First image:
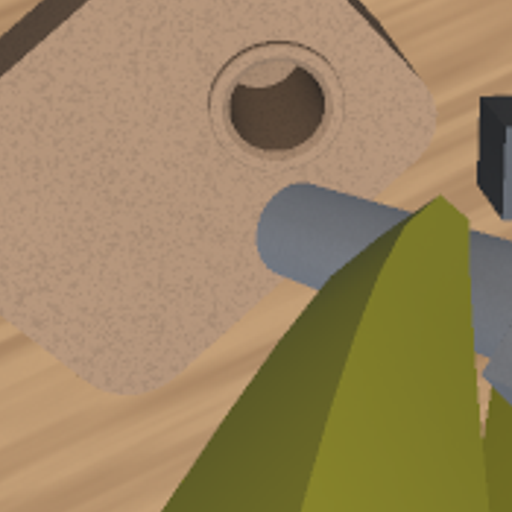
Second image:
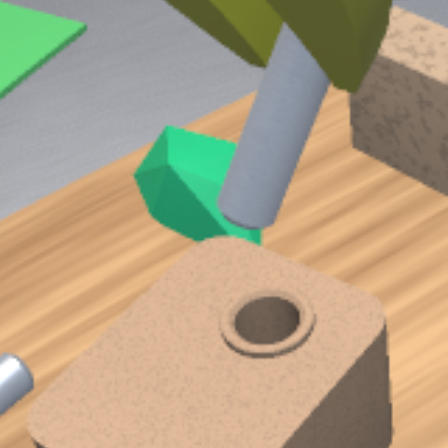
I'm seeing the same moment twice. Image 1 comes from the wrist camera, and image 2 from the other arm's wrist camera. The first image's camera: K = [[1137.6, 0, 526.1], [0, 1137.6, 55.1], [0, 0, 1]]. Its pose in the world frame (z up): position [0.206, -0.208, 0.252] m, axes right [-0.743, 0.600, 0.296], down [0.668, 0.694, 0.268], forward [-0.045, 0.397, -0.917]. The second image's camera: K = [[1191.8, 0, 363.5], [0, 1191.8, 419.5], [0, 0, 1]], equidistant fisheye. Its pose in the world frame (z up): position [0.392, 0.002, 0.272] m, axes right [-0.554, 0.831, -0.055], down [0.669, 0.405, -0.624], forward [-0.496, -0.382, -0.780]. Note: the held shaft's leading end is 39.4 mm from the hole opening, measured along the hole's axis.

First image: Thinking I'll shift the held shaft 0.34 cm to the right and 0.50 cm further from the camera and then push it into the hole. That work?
No. That move goes the wrong way. Swing the held shaft's rear end 29 degrees to the left, pivoting on its tip. Shift the held shaft 0.34 cm to the right and 0.50 cm nearer to the camera. Then push it straight in.
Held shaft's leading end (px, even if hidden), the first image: x=289, y=227
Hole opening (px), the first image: x=278, y=109
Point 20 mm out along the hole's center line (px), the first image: x=289, y=146
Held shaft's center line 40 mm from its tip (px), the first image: x=468, y=287
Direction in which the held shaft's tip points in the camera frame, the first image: [-0.71, -0.08, 0.70]
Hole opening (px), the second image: x=266, y=316
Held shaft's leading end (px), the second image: x=243, y=218
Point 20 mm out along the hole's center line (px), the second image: x=257, y=260
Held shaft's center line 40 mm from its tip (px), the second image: x=302, y=64
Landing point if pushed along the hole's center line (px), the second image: x=263, y=333
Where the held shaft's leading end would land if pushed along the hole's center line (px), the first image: x=267, y=139
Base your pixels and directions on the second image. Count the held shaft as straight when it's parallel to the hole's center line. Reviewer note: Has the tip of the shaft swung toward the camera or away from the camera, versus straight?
The tip has swung 11° toward the camera.
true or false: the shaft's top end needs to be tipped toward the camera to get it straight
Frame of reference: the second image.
true
